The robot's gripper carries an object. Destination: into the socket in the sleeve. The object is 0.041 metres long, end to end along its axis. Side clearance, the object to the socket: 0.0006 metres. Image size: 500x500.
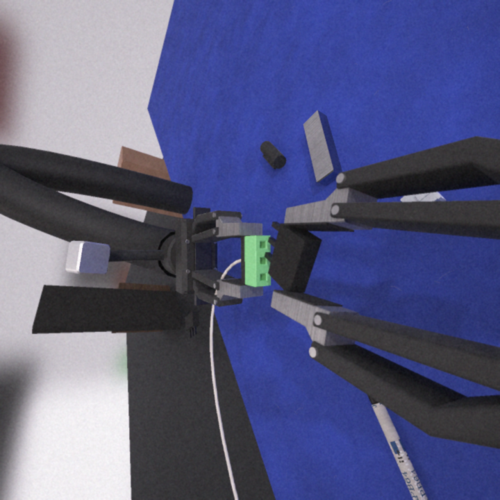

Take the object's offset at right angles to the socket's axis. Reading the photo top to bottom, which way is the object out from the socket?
Toward the top
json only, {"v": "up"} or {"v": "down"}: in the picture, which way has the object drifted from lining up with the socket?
{"v": "up"}
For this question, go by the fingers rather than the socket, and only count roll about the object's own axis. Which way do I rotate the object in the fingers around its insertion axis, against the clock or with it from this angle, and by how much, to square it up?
With the clock, 12°
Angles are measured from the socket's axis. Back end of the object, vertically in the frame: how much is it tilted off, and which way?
27°, down
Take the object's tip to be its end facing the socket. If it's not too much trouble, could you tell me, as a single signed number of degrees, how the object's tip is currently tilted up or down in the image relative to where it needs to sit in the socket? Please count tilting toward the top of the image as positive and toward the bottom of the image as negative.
+27°
